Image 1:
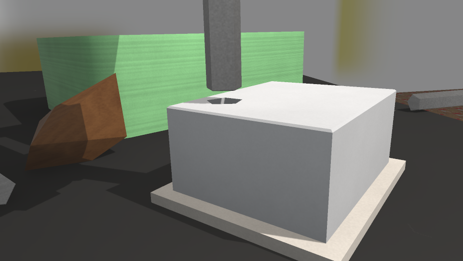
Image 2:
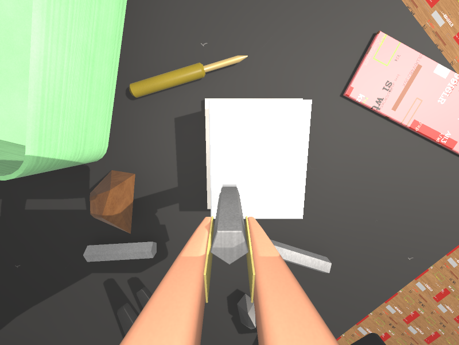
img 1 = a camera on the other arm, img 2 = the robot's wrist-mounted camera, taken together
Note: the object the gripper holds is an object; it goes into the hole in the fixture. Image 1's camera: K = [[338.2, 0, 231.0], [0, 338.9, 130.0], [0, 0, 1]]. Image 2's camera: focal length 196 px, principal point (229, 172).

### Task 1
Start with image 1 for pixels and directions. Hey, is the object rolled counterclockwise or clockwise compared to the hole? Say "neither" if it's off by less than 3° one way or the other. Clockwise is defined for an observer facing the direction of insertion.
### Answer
neither

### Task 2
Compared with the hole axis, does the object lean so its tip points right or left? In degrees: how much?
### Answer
0°
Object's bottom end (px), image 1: (223, 88)
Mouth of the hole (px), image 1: (224, 100)
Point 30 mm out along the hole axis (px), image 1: (221, 22)
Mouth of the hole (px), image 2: (229, 193)
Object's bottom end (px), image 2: (229, 195)
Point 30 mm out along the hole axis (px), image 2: (229, 209)
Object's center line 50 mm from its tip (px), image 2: (229, 233)
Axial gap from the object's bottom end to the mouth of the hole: 4.9 mm
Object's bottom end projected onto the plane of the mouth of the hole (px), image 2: (229, 193)
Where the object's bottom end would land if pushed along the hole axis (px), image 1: (224, 100)
